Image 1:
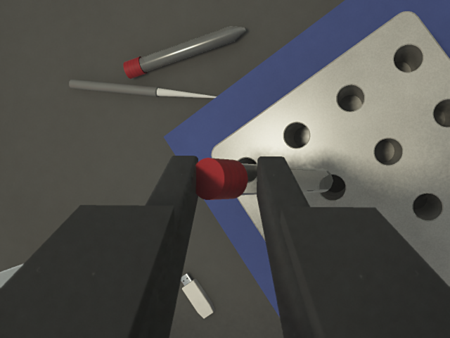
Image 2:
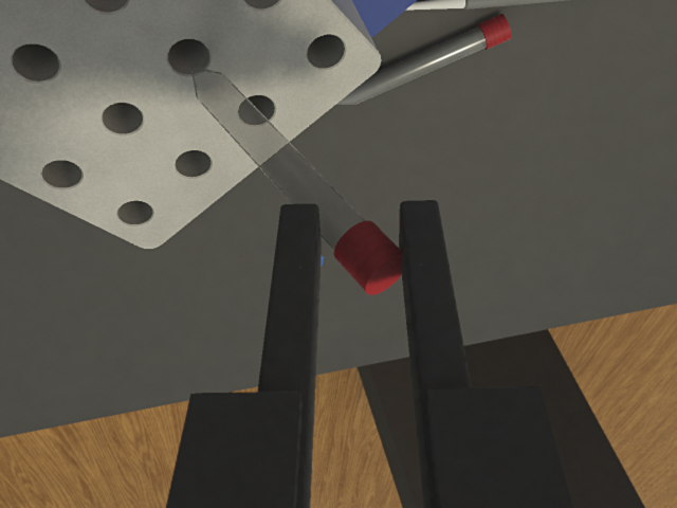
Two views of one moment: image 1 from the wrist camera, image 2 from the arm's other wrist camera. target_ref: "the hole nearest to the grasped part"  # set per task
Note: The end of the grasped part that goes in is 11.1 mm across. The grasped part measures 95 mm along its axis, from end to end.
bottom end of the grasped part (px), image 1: [330, 180]
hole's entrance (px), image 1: [332, 187]
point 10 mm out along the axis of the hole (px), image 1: [331, 189]
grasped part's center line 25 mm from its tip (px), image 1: [307, 180]
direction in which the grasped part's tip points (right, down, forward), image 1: [0.59, 0.03, 0.80]
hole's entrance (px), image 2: [189, 58]
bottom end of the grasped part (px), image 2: [195, 70]
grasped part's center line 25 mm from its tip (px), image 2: [237, 115]
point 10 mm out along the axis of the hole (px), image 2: [193, 77]
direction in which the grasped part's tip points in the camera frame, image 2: [-0.59, -0.65, 0.47]
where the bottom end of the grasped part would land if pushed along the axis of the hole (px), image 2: [194, 67]
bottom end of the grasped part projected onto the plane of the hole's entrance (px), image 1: [330, 180]
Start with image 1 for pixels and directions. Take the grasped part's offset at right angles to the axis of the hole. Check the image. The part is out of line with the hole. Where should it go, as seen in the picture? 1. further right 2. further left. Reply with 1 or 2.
1
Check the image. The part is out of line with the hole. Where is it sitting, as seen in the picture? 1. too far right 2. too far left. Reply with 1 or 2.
2
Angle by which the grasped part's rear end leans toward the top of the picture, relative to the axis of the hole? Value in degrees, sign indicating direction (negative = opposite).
4
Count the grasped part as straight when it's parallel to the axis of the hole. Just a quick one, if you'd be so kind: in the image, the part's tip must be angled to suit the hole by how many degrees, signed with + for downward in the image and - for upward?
-4°
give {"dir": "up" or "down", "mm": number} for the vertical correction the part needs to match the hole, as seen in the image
{"dir": "down", "mm": 3.6}
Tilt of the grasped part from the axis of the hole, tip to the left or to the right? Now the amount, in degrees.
21° right
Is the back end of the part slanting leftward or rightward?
It slants leftward.
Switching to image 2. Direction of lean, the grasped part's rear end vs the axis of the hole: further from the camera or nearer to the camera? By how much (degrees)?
3° further
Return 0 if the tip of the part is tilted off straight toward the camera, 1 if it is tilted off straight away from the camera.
0
